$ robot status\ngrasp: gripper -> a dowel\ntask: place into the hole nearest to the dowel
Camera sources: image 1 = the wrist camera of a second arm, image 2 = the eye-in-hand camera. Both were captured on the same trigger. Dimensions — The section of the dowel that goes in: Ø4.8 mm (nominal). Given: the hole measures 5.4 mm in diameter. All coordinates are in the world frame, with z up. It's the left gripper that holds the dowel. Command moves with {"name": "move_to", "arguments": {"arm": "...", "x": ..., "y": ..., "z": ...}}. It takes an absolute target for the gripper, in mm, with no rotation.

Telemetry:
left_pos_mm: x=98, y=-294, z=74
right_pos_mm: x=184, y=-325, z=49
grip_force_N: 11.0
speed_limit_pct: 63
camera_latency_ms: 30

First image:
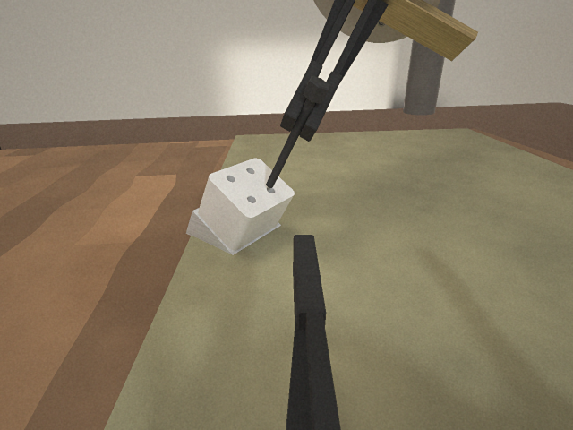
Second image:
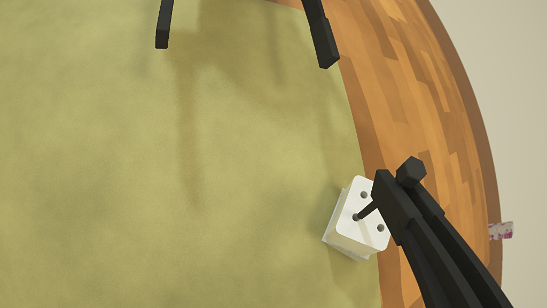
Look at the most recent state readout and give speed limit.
63%

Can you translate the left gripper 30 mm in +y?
{"name": "move_to", "arguments": {"arm": "left", "x": 98, "y": -264, "z": 74}}
